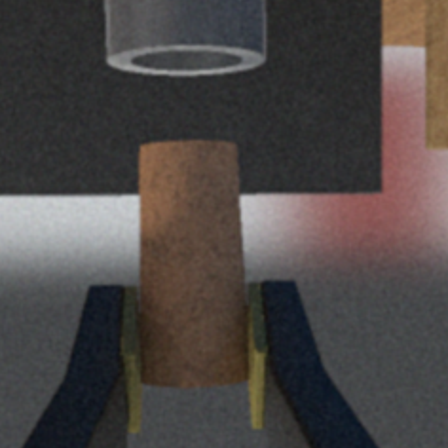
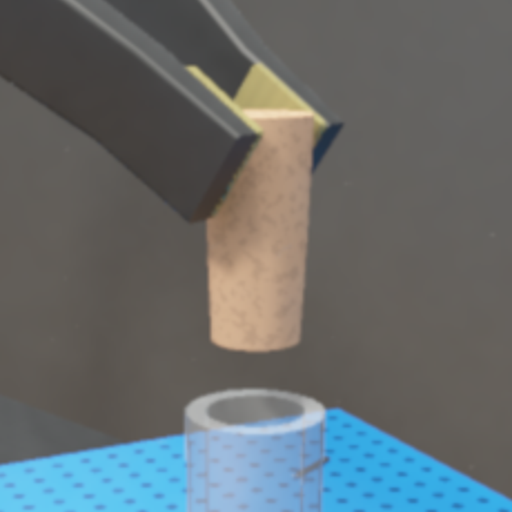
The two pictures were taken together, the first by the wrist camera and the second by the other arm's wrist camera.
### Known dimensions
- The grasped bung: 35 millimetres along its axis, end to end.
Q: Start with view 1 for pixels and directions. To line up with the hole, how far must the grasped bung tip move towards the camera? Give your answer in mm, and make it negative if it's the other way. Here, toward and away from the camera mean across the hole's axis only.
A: 0.0
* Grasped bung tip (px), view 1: (188, 145)
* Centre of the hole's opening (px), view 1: (186, 61)
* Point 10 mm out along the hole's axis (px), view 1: (188, 130)
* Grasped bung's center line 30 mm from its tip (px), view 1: (194, 346)
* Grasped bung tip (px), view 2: (255, 339)
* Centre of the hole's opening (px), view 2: (255, 410)
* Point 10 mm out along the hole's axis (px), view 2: (255, 352)
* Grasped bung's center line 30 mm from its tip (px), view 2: (258, 147)
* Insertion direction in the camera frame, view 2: [0.00, 0.92, 0.39]
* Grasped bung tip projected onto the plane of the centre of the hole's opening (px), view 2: (255, 410)
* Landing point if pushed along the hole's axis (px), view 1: (186, 61)
